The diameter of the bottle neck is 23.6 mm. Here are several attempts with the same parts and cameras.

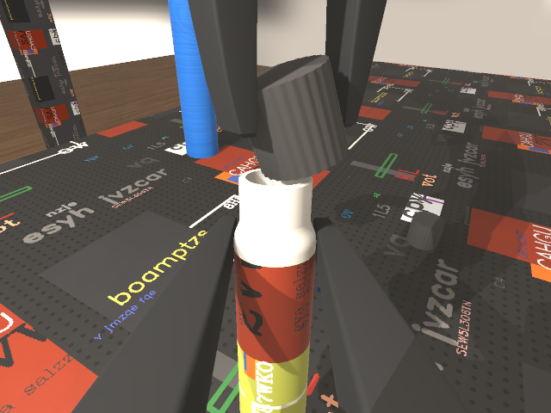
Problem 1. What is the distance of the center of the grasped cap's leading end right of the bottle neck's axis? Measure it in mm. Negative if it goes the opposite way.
+8.8
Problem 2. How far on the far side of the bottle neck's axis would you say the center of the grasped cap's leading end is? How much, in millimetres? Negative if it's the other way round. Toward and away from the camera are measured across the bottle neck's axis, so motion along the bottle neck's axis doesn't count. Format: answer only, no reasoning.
+4.9
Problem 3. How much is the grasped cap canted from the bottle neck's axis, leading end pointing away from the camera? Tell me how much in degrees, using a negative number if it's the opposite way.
+12
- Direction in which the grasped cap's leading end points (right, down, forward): [0.31, 0.80, 0.52]

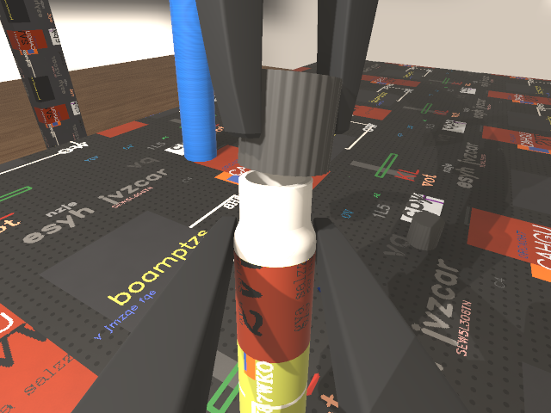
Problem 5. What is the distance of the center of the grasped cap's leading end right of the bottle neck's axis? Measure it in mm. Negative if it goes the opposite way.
+2.3
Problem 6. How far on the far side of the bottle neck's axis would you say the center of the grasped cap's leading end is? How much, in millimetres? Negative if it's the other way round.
+1.2
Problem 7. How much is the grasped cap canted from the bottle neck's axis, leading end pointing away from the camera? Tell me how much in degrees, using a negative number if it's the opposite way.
-3
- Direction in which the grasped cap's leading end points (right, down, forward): [-0.09, 0.94, 0.32]

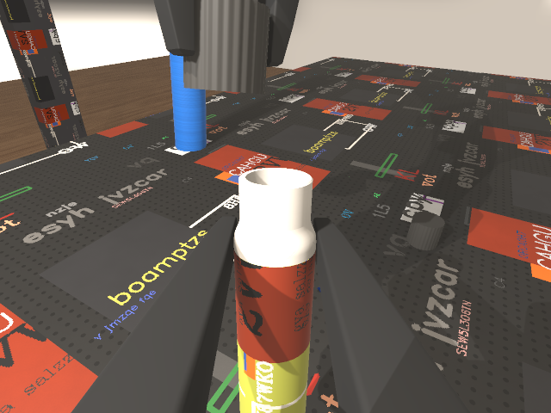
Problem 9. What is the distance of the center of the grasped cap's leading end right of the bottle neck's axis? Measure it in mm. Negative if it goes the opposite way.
-16.7
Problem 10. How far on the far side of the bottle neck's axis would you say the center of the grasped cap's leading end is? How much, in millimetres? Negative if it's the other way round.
+27.1
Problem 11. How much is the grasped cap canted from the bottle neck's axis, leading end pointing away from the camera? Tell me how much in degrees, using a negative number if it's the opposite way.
-2
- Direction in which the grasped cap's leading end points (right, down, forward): [-0.08, 0.94, 0.33]

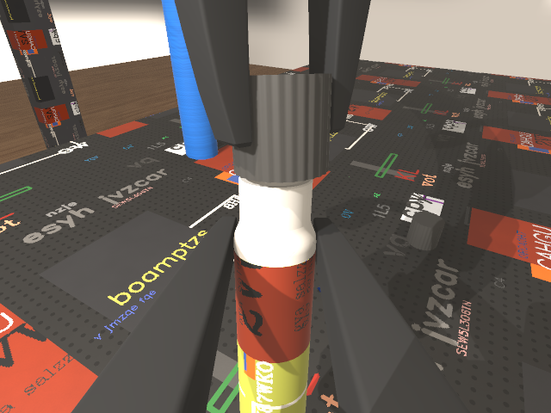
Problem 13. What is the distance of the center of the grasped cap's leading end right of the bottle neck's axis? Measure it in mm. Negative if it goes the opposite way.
+1.6
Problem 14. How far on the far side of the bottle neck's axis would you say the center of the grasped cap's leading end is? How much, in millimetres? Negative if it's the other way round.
-2.3
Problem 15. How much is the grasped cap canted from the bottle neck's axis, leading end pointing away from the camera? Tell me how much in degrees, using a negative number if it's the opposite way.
0
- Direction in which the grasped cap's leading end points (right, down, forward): [0.02, 0.93, 0.37]

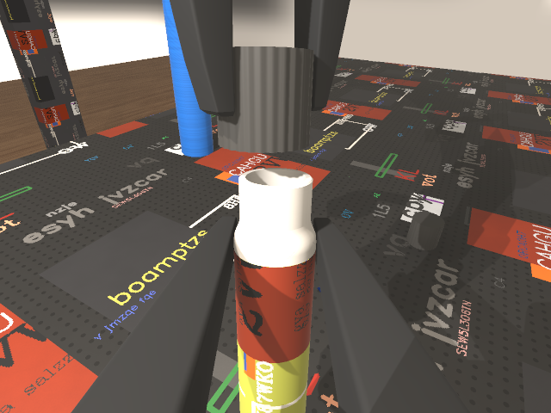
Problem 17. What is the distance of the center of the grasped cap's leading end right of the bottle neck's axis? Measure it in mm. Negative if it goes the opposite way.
-3.8
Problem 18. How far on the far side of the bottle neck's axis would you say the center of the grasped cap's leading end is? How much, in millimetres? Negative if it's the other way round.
+4.6
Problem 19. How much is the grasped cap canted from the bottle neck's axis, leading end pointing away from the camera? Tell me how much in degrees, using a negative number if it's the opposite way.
0
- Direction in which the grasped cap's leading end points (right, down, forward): [-0.01, 0.93, 0.37]

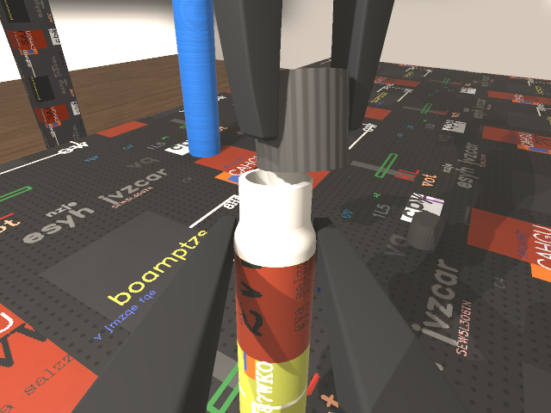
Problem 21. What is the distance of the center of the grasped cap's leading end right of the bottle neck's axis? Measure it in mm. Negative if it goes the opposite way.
+8.3
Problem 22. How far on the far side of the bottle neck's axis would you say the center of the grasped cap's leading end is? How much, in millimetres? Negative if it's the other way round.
+2.4
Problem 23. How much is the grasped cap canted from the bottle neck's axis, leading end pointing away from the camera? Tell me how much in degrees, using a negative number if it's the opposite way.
-6
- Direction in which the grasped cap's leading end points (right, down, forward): [0.05, 0.96, 0.27]

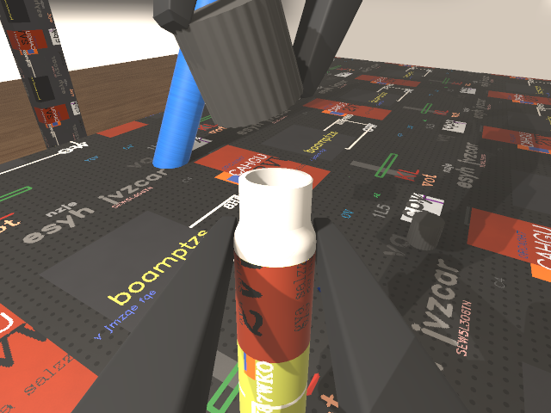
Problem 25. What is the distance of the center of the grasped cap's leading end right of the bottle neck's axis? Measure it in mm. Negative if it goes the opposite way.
-5.8
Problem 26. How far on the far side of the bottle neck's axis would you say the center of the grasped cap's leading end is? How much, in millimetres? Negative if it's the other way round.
+3.8
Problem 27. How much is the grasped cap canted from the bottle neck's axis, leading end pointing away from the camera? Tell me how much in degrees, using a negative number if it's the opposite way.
+18
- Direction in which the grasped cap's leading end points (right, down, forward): [0.30, 0.73, 0.62]
